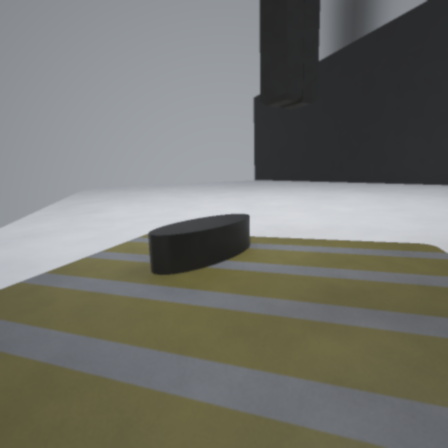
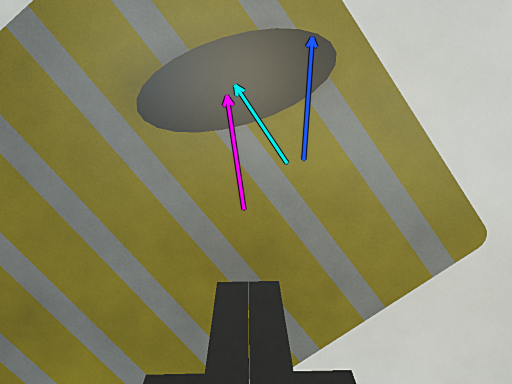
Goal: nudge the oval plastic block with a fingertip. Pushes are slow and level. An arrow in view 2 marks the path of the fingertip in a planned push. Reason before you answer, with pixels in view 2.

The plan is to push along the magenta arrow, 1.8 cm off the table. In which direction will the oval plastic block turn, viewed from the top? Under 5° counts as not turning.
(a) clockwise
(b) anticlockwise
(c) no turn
Center of mass: [236, 81]
Path: [243, 208] to [227, 96]
Looking along the push, its line passes 0.5 cm left of the center of mass.
Pushing on the left turns it clockwise.
Answer: a
